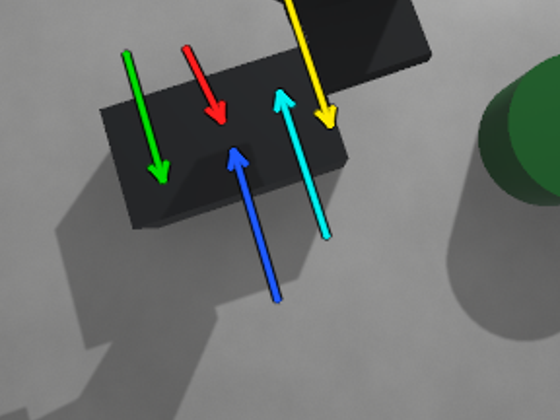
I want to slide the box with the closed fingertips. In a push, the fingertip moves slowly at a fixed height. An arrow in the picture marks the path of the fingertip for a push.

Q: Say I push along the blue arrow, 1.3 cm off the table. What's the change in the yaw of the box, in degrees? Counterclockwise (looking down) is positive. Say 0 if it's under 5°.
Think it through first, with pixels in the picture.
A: The push goes from [277, 299] to [233, 151].
In the picture, it goes mostly up.
The center of mass is at [229, 140].
The push's line passes through the center of mass.
Pushing up, through the center of mass, slides it with almost no turn.
Answer: 0
